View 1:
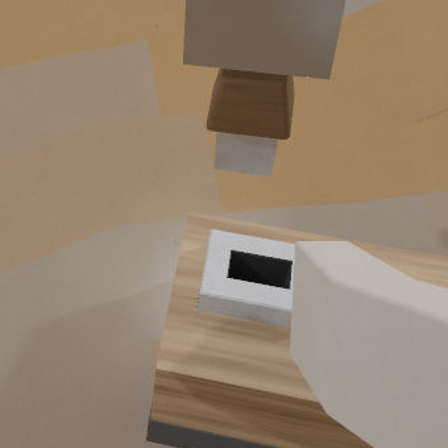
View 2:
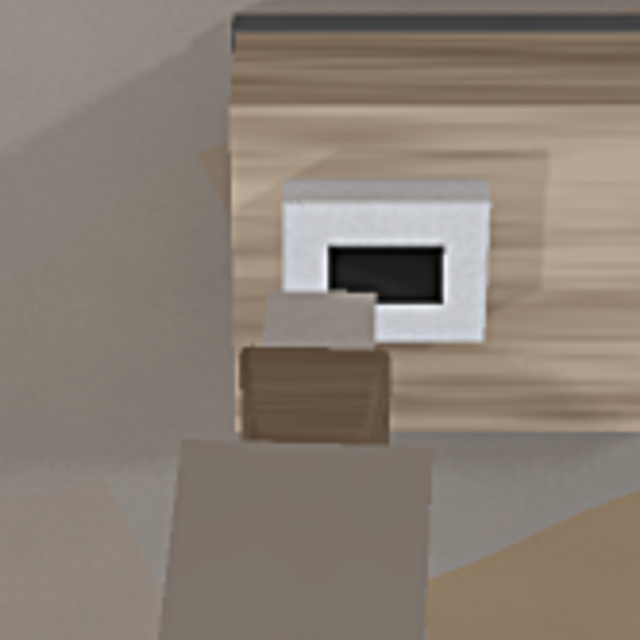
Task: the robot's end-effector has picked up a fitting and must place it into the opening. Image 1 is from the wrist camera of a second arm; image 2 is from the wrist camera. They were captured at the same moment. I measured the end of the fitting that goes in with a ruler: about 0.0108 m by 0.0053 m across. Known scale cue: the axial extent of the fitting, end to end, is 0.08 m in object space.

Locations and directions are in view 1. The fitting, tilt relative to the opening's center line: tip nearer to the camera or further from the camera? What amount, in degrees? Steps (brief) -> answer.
If it were straight, the fitting would be seen about 45° from end-on
It's seen about 38° from end-on
Its rear end leans 45 - 38 = 7° nearer to the camera, so its tip points further from the camera
=> 7 deg further
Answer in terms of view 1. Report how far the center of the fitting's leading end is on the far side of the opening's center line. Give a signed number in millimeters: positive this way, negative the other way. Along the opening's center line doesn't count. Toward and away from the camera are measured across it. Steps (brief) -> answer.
View 1: tip at x=244, y=162, opening at x=259, y=269
View 2: tip at x=322, y=312, opening at x=385, y=274
Let g be the gap along the axis, d the offset away from view 1's camera, and s the offset to the right in view 1
s ≈ -7.8 mm
In view 1 it looks 18.8 mm out along the axis: 0.6 g + 0.8 d + 0.03 s = 18.8
In view 2 it looks 3.3 mm out along the axis: 0.44 g - 0.89 d + 0.14 s = 3.3
Solving: g = 23.1 mm, d = 6.5 mm
=> 6.5
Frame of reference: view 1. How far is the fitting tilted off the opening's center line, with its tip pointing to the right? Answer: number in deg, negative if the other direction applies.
2
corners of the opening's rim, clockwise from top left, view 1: x=232, y=251, x=290, y=261, x=288, y=288, x=228, y=276
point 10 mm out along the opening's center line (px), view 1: x=267, y=239
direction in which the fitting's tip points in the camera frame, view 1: [0.07, 0.58, 0.81]
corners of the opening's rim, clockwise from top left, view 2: x=330, y=247, x=441, y=247, x=439, y=302, x=330, y=302
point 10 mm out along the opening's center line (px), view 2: x=388, y=315
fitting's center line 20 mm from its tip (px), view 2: x=312, y=430
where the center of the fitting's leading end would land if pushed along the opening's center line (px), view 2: x=320, y=216
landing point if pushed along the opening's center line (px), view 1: x=229, y=236
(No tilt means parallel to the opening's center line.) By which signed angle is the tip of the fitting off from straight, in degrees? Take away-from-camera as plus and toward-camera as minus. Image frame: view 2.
-6°
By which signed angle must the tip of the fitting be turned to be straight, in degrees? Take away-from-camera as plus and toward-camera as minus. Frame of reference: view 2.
+6°
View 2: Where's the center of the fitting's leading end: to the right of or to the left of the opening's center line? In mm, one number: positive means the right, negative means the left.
-6.9
